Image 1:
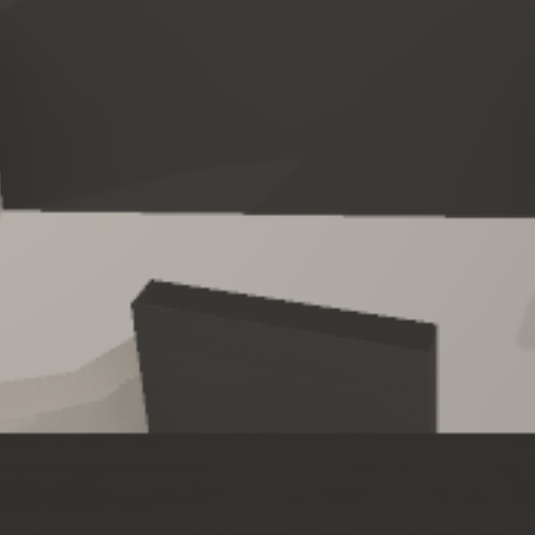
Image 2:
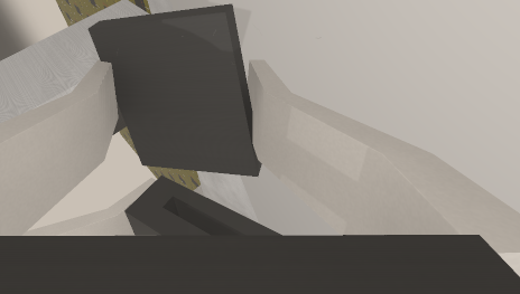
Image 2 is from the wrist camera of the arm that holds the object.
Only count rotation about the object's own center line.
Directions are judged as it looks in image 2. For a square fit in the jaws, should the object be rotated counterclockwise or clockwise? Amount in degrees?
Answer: Counterclockwise, 23.1°

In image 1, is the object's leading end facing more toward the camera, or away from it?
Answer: Toward
